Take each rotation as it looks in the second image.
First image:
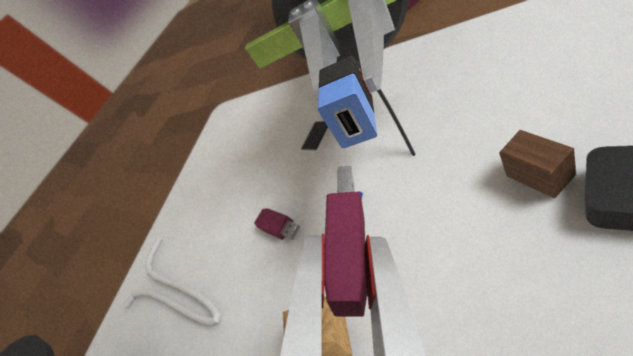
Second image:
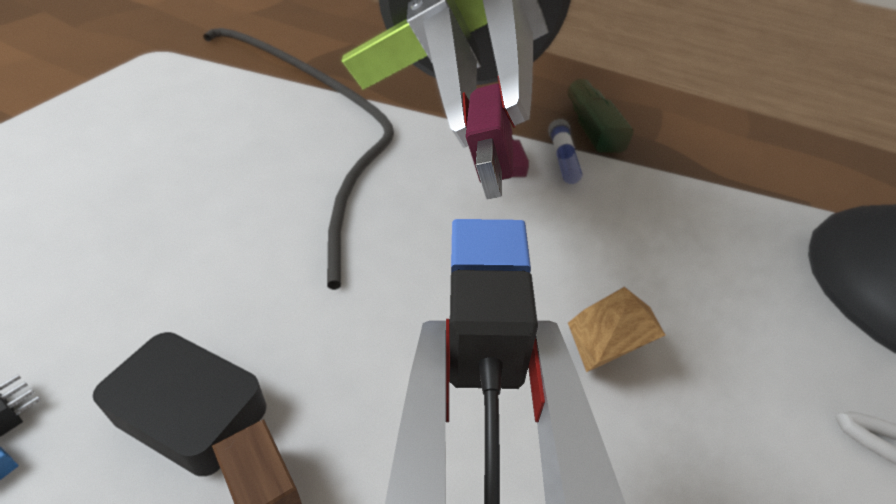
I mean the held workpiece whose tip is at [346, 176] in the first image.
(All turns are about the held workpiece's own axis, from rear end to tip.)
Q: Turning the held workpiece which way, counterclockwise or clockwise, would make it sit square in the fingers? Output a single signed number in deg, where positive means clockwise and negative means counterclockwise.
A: -11
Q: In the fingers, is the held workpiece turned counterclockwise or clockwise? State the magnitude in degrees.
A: Clockwise, 11°
